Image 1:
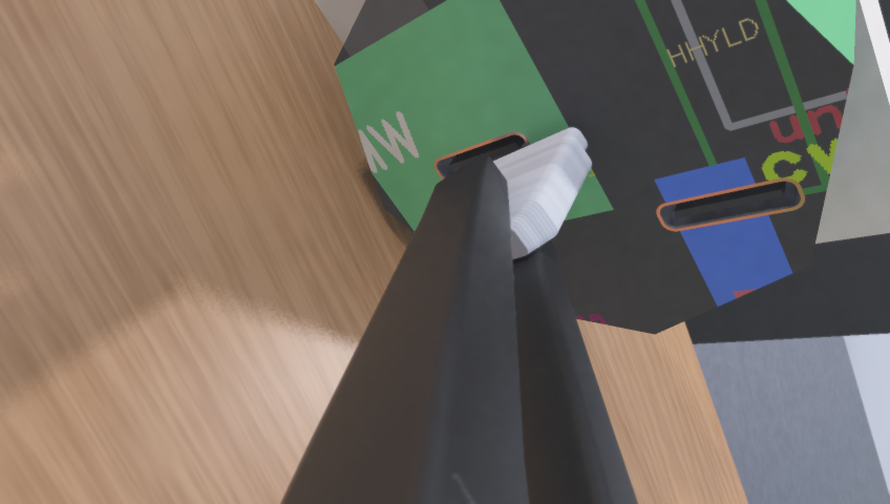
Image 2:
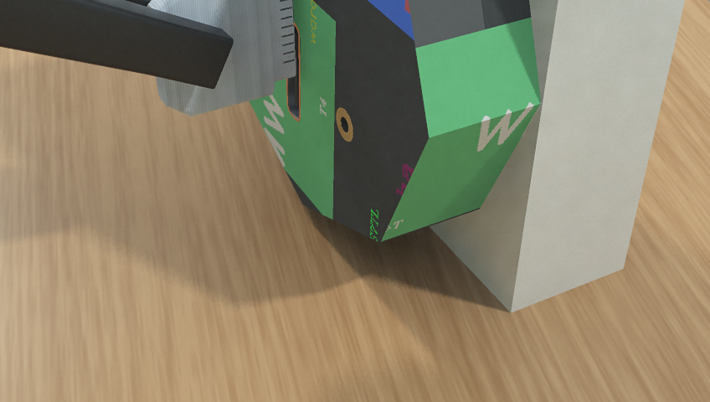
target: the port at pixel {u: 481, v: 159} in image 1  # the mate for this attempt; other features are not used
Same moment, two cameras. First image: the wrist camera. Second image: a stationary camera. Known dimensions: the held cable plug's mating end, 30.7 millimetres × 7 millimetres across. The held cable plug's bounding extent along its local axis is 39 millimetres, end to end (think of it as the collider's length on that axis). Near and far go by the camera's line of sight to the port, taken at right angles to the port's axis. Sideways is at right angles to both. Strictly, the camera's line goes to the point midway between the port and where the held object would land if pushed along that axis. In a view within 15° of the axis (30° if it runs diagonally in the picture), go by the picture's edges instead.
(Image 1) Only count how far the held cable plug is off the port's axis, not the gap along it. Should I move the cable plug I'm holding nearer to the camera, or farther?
I should move it farther.

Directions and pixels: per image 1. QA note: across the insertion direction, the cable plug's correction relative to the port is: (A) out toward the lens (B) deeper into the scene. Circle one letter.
B

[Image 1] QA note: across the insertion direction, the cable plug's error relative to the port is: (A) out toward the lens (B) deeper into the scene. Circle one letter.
A

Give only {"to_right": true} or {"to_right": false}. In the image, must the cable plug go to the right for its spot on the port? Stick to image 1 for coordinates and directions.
{"to_right": false}

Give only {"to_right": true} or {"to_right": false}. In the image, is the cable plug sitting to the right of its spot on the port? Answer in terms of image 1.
{"to_right": true}

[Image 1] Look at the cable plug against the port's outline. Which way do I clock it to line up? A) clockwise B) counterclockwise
A

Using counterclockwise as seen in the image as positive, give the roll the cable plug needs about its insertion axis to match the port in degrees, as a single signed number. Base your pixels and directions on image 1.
-5

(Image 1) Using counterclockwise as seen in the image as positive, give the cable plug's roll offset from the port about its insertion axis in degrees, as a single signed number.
5
